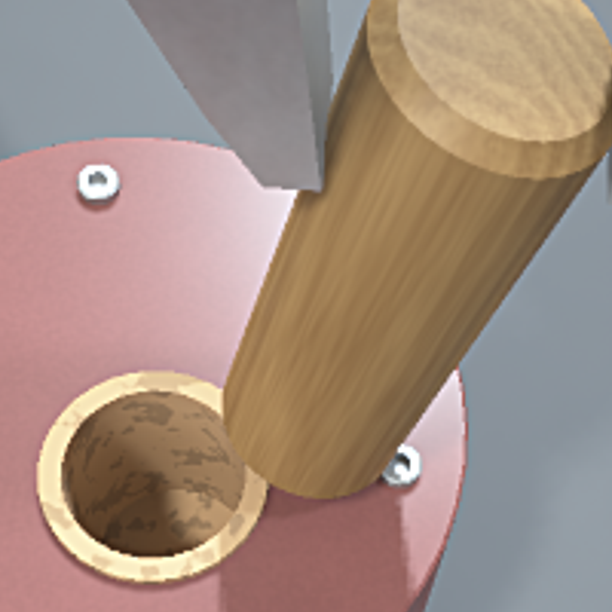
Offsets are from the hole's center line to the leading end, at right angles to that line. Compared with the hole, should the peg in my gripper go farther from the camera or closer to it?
It should go closer to the camera.

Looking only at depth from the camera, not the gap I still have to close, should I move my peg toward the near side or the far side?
Toward the near side.

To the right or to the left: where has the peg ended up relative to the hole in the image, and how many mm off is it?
To the right, 17.8 mm

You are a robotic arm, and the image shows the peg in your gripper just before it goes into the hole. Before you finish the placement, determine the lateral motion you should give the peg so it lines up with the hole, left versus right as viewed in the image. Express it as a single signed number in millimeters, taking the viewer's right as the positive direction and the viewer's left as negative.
-17.8 mm

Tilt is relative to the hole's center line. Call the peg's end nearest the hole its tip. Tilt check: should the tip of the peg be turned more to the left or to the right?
right

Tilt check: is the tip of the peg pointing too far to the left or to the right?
left

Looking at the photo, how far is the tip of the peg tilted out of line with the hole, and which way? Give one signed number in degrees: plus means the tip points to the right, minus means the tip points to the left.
-14°
